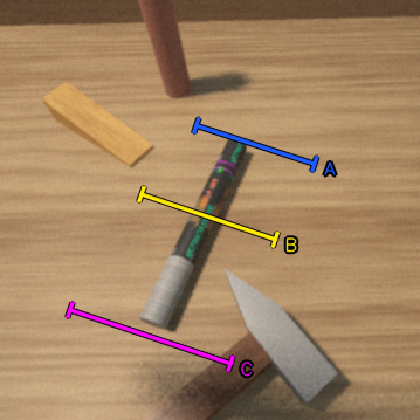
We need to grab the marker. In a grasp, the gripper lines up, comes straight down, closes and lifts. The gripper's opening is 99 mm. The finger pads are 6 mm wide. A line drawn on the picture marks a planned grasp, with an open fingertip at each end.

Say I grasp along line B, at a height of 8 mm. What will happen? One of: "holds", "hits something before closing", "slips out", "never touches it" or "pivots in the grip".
holds
